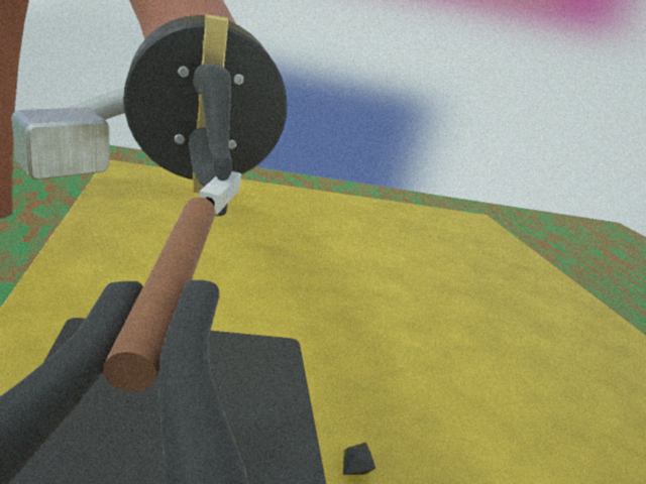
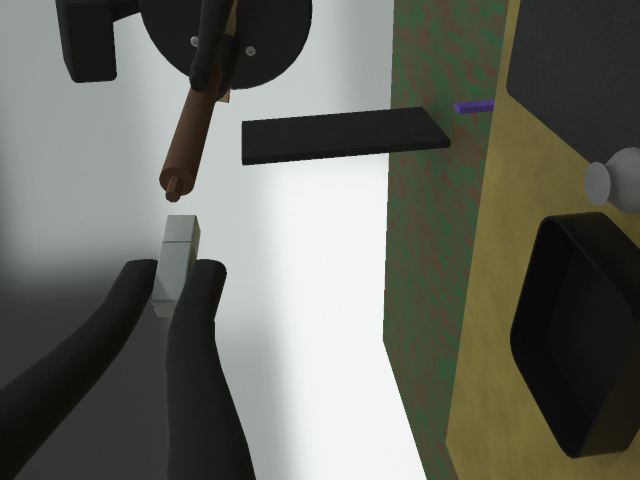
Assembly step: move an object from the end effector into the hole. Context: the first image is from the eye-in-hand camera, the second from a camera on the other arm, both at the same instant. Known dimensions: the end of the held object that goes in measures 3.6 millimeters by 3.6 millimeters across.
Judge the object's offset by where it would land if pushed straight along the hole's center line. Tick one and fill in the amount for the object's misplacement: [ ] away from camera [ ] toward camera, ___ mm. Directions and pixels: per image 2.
Away from camera, 3 mm
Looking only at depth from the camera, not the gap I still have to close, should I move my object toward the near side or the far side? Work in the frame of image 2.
Toward the near side.
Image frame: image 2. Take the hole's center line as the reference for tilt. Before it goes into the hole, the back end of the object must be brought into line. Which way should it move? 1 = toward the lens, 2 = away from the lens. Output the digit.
1
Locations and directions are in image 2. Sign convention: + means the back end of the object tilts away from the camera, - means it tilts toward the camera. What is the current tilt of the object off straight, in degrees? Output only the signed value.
+11
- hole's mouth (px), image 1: (208, 202)
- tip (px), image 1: (203, 202)
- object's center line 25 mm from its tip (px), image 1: (187, 239)
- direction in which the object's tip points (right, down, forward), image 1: [-0.03, -0.46, 0.89]
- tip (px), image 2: (172, 197)
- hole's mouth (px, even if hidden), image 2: (184, 224)
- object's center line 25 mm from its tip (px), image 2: (187, 146)
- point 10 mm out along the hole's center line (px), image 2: (189, 193)
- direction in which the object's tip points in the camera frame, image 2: [0.03, 0.66, -0.75]
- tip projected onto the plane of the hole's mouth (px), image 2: (166, 229)
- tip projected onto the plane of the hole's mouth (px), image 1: (215, 190)
